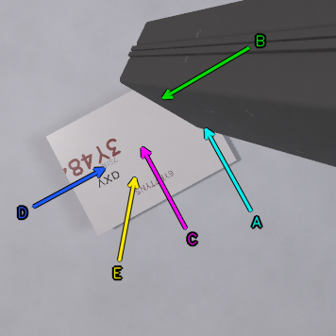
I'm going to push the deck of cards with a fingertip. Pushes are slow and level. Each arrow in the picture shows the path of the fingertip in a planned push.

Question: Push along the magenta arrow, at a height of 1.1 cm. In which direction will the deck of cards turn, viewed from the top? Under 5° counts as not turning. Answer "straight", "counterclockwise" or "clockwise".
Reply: straight
